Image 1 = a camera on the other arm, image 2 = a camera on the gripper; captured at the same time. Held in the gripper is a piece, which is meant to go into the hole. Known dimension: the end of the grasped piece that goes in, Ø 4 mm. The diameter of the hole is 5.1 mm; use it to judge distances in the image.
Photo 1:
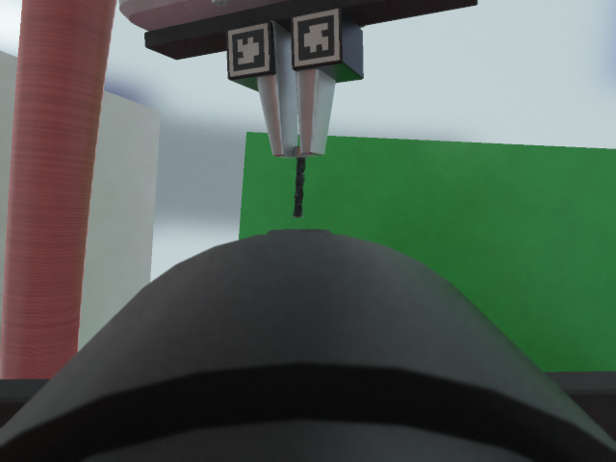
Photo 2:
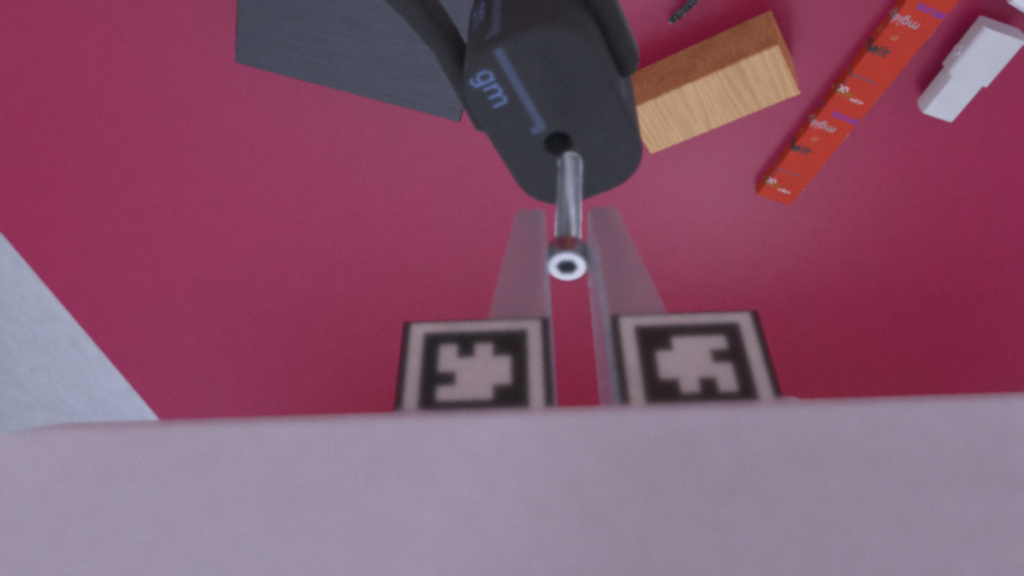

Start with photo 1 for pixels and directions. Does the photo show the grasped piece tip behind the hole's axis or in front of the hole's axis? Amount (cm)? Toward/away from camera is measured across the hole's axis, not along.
Behind, 0.1 cm
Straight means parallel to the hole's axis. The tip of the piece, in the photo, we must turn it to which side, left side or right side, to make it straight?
right
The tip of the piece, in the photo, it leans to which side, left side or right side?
left
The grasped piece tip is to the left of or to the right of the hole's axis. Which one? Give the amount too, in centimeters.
Left, 0.2 cm
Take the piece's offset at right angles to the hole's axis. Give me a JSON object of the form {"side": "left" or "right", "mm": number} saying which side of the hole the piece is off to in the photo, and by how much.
{"side": "left", "mm": 2}
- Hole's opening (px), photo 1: x=302, y=231
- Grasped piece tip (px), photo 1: x=297, y=217
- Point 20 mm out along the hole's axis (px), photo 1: x=302, y=175
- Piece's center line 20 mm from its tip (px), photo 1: x=300, y=160
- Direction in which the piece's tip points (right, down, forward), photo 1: [-0.06, 1.00, 0.07]
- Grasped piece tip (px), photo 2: x=570, y=160
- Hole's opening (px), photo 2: x=558, y=144
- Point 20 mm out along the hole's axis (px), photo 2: x=561, y=220
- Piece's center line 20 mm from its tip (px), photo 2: x=567, y=244
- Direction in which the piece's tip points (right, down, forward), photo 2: [0.07, -0.72, 0.69]
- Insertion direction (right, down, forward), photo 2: [0.01, -0.70, 0.71]
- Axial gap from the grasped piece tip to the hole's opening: 0.5 cm
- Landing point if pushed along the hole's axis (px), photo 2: x=569, y=142
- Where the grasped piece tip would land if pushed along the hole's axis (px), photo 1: x=297, y=231
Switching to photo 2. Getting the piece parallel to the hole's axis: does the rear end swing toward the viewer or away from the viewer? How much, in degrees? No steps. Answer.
Toward, 1.8°
